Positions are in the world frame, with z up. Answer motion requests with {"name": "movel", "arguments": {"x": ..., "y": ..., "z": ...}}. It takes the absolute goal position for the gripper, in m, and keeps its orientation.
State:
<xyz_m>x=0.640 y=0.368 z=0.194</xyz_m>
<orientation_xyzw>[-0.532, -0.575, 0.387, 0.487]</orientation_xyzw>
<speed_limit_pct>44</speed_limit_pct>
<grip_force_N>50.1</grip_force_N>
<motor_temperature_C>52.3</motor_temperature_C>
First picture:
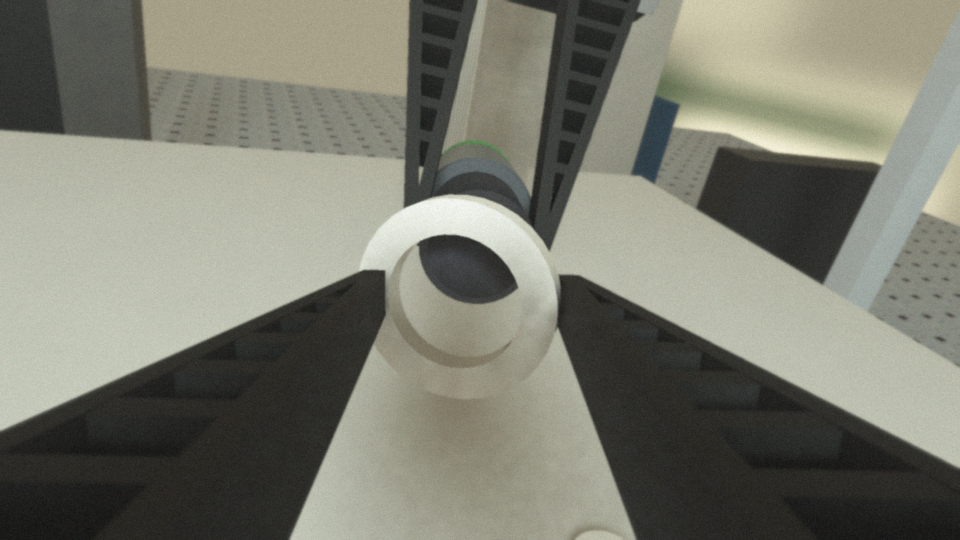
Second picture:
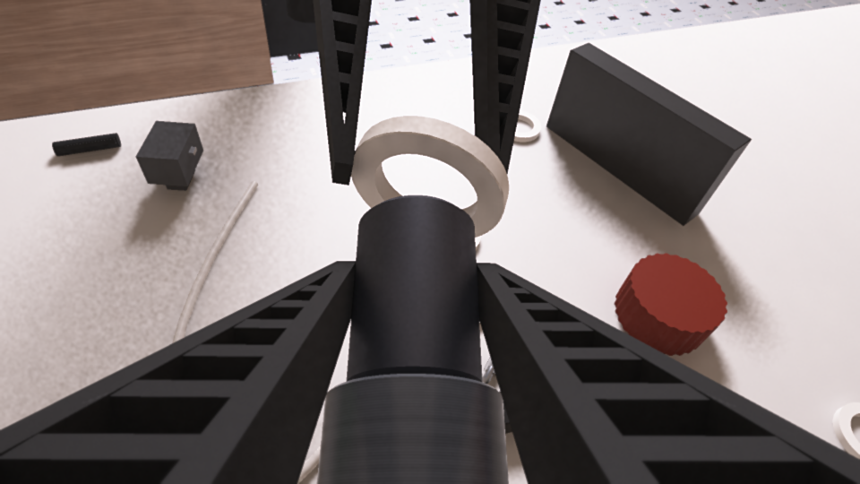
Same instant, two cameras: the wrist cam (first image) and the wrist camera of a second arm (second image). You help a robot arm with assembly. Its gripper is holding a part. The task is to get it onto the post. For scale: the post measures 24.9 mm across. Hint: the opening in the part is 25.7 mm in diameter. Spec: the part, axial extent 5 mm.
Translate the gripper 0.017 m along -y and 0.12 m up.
{"name": "movel", "arguments": {"x": 0.640, "y": 0.351, "z": 0.314}}
